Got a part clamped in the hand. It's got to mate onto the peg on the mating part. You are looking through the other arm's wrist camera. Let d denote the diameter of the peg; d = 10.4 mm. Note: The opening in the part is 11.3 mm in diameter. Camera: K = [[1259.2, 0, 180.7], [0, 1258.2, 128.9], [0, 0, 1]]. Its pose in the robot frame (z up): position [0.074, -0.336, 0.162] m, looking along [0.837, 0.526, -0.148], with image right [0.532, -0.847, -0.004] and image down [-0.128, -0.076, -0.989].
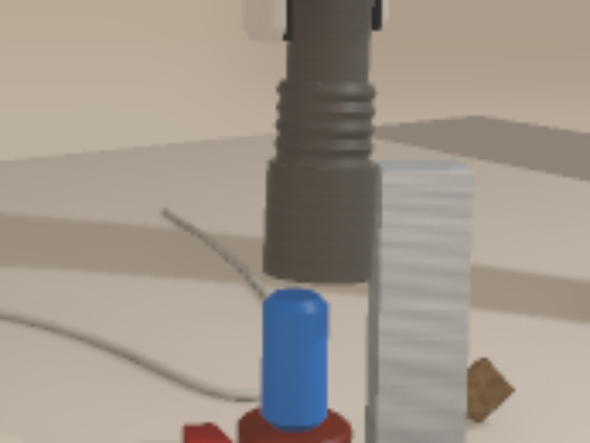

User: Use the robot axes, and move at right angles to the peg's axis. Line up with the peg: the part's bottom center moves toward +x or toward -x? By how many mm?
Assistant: -x, 3 mm
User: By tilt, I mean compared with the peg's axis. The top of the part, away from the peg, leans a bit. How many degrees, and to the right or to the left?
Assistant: 2° to the right
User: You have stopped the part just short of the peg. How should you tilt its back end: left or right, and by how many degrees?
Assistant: Left, 2°
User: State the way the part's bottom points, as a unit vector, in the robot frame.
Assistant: [-0.10, -0.01, -0.99]
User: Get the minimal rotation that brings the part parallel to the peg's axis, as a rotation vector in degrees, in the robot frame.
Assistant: [1, -6, 0]
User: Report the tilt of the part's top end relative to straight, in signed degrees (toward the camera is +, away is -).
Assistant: -6°
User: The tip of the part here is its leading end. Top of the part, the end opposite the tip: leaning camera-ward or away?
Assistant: Away
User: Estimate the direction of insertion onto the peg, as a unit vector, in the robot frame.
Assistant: [0.00, 0.00, -1.00]
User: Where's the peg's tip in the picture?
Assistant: (295, 294)
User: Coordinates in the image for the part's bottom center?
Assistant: (317, 274)
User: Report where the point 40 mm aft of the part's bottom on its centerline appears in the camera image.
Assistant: (329, 20)
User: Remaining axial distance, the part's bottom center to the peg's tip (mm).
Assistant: 3 mm
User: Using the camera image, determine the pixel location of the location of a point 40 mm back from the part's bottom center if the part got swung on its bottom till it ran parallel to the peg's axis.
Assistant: (320, 20)
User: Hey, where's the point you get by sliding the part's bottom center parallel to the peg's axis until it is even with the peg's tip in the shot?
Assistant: (317, 292)
